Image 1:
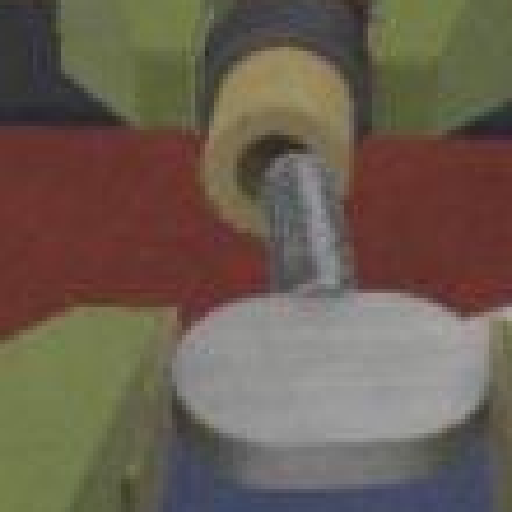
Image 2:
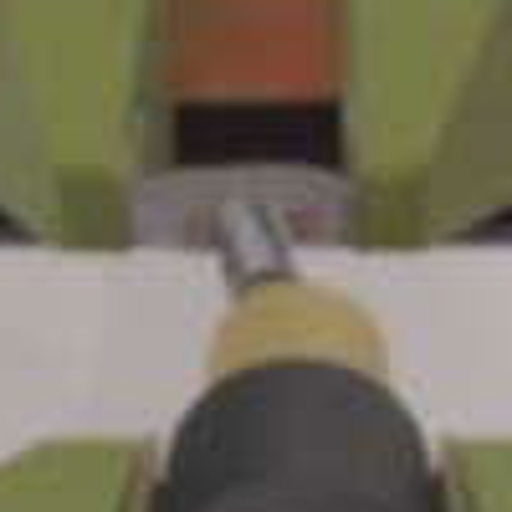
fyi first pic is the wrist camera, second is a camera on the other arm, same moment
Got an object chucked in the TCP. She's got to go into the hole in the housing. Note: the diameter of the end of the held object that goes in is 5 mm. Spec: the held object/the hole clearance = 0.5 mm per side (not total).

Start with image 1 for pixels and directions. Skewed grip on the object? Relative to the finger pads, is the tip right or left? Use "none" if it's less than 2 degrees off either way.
Left

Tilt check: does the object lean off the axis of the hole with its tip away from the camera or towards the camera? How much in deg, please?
Towards, 5 degrees

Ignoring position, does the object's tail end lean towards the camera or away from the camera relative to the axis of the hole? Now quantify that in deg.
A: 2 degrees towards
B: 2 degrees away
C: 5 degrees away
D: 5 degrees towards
C

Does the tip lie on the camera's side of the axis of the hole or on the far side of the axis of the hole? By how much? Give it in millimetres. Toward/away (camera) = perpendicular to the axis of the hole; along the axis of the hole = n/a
Camera's side, 2 mm

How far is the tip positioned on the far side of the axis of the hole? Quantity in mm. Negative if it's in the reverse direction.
-2

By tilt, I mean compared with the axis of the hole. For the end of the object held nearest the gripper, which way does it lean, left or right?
right

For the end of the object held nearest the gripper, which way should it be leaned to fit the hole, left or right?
left
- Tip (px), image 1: (298, 183)
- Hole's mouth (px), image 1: (277, 172)
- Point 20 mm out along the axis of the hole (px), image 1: (258, 327)
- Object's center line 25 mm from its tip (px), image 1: (342, 453)
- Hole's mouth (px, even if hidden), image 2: (297, 362)
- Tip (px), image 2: (269, 301)
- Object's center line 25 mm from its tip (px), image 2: (235, 189)
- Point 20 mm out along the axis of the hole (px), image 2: (297, 225)
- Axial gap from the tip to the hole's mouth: 5 mm
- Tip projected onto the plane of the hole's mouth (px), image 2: (268, 338)
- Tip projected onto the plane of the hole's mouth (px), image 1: (301, 153)

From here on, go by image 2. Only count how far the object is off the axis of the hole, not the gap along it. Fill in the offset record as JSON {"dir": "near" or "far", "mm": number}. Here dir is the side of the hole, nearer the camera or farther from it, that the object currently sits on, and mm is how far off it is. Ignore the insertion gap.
{"dir": "near", "mm": 2}

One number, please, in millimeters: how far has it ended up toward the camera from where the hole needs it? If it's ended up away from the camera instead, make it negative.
+2 mm

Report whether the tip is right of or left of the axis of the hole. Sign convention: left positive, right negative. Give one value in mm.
2

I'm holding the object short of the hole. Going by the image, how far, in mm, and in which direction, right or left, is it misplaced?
2 mm, left
